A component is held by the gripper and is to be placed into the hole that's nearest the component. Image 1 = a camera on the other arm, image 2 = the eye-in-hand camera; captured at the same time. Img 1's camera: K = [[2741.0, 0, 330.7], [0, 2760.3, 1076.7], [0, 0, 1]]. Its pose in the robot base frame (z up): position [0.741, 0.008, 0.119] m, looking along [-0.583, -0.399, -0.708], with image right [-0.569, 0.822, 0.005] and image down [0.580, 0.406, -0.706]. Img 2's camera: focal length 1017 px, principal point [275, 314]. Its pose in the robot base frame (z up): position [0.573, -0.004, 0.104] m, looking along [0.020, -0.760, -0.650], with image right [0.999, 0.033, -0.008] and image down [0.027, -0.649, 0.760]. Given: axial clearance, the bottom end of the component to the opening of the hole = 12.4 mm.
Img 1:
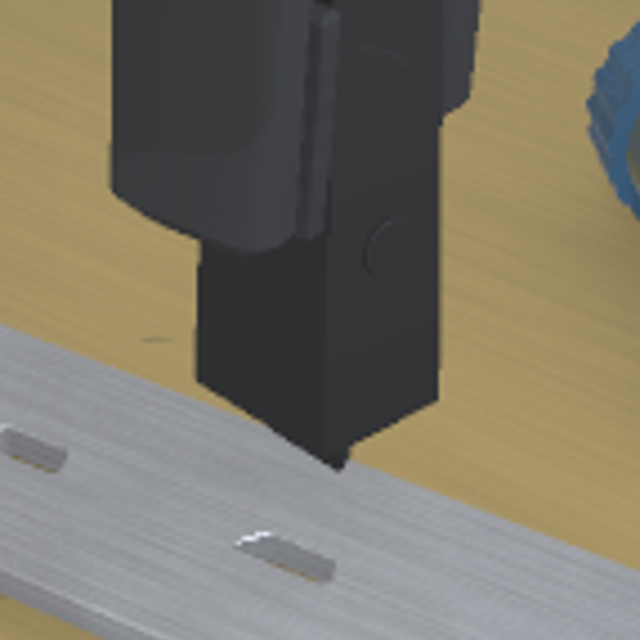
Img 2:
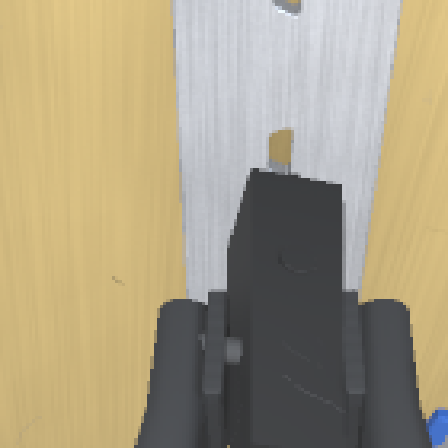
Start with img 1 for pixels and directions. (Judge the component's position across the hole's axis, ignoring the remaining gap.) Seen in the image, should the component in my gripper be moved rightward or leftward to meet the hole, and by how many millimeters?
Leftward, 2.1 mm

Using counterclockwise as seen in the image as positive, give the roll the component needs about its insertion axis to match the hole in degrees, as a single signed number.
12

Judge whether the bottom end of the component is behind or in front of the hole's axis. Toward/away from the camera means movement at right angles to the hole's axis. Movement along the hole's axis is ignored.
In front

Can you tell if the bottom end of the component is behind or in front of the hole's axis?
In front

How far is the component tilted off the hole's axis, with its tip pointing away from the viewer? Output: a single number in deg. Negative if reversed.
+1
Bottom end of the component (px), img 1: [315, 445]
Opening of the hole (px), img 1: [290, 555]
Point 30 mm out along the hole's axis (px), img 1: [288, 238]
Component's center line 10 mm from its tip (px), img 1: [317, 339]
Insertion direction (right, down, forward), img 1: [-0.01, 0.71, 0.71]
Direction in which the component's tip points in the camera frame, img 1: [-0.02, 0.69, 0.72]
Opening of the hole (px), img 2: [280, 153]
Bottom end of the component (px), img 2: [283, 192]
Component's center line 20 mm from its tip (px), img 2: [283, 290]
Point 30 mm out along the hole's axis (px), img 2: [279, 294]
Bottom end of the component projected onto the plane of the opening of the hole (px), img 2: [283, 138]
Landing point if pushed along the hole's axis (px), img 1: [314, 569]
